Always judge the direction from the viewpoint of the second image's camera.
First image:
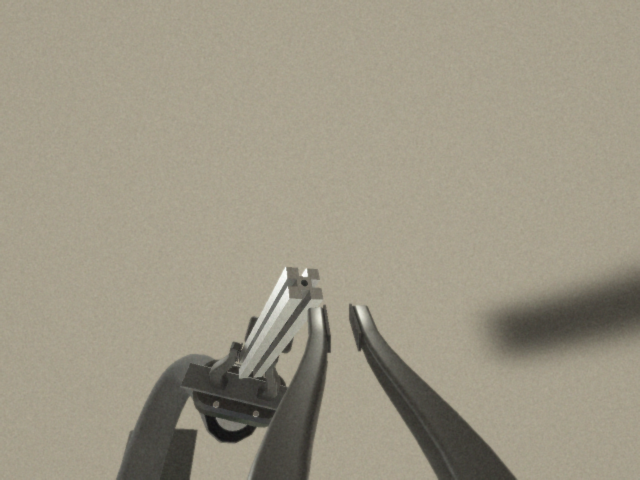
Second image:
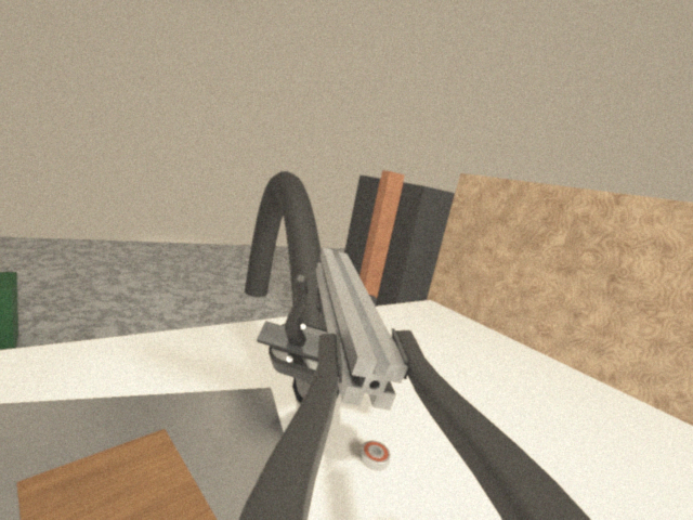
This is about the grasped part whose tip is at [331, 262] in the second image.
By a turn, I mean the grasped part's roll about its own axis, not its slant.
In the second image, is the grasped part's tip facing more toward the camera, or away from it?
Away
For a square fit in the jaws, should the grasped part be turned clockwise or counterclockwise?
Counterclockwise
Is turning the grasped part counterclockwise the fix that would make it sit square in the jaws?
Yes
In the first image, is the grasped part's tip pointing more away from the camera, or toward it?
Toward
